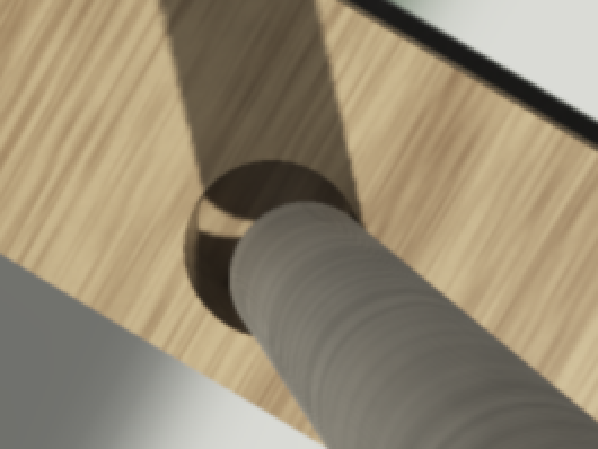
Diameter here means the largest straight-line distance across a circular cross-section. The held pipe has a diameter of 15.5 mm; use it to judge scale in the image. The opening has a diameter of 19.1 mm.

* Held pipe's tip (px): (303, 276)
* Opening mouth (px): (272, 249)
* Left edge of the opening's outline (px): (183, 248)
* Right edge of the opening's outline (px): (362, 250)
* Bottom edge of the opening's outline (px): (272, 339)
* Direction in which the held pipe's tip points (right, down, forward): [-0.15, -0.06, 0.99]
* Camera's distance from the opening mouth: 18.2 cm

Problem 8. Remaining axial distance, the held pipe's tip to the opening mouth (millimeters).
Can't tell exactly when looking along the axis: probably 0 to 14 mm. A look from the side would settle it.
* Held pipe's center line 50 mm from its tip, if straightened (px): (277, 398)
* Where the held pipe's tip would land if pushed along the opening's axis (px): (305, 269)

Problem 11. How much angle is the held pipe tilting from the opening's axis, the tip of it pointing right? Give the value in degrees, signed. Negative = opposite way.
-13

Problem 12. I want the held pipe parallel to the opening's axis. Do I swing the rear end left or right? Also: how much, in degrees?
Left, 13 deg

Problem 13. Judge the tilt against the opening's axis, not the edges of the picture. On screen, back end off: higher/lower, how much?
Lower, 2°

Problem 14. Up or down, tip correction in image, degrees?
Down 2°

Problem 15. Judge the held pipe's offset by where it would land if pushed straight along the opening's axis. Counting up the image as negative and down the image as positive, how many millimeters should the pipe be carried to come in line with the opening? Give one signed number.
-2 mm

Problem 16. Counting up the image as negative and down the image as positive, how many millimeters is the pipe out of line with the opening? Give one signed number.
+2 mm

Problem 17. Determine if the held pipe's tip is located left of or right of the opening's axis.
Right

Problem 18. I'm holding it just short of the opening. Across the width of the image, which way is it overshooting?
To the right.
